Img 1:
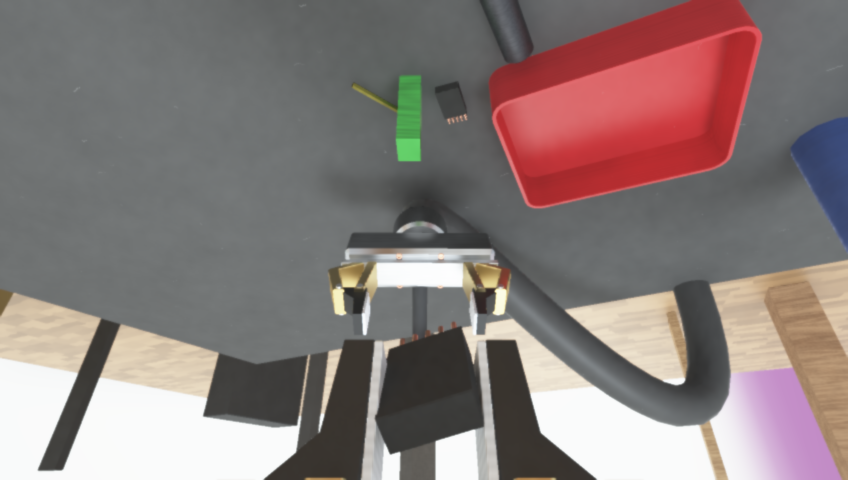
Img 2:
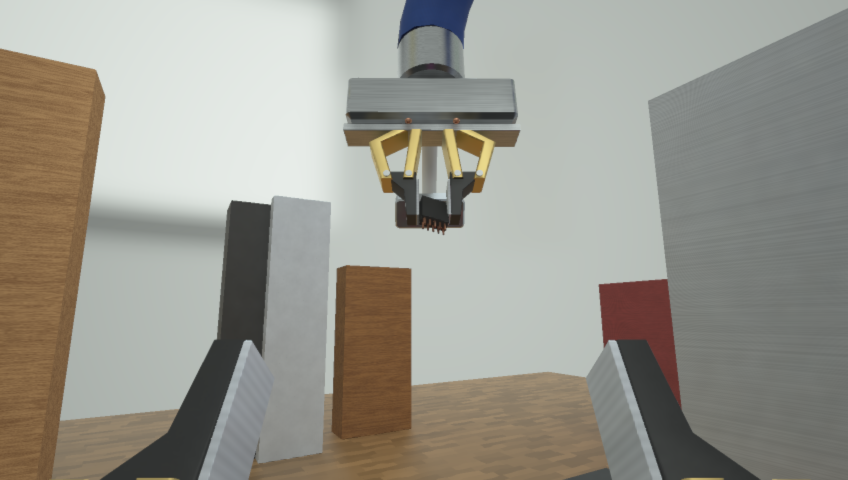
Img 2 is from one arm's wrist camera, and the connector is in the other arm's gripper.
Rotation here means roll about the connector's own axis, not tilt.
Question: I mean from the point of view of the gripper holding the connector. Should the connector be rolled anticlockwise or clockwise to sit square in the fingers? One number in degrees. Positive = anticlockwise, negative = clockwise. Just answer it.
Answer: -19
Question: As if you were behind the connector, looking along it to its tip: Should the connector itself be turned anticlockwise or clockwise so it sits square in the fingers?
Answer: Clockwise
